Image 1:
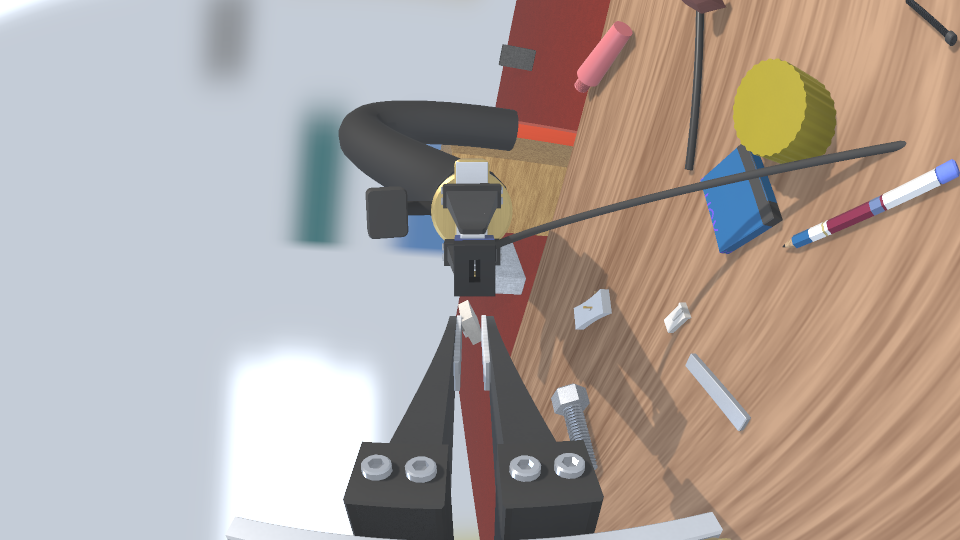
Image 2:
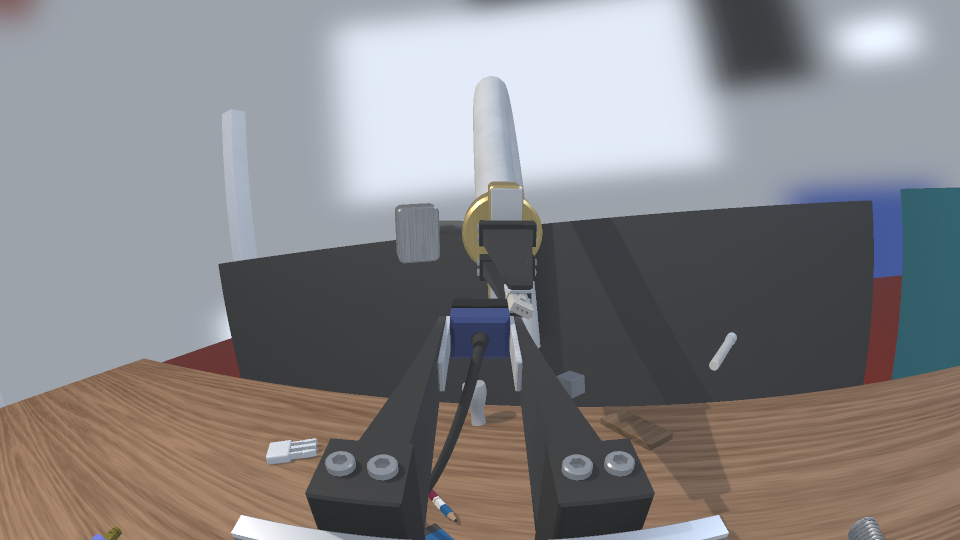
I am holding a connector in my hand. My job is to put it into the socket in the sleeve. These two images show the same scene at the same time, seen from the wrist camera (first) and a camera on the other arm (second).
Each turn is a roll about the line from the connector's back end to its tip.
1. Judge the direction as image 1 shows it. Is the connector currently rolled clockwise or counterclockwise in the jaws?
counterclockwise
